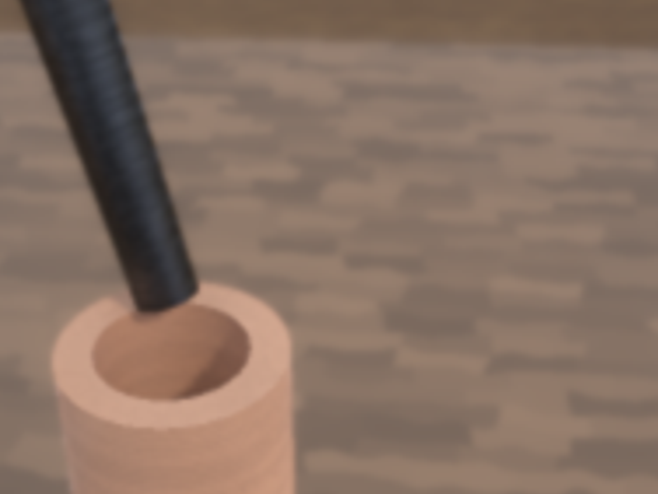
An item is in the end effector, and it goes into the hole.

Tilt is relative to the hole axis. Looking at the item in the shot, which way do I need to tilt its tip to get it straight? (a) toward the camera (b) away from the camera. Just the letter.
b
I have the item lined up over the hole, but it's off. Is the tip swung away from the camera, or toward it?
Toward the camera.
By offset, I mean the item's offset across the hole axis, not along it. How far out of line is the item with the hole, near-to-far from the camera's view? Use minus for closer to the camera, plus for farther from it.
+6 mm
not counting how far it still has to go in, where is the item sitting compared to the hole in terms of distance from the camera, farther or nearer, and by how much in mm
farther, 6 mm
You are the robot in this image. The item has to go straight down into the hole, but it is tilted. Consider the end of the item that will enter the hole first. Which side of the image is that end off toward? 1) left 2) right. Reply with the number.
2
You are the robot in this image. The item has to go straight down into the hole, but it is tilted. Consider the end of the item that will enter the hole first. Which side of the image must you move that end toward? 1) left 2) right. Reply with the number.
1
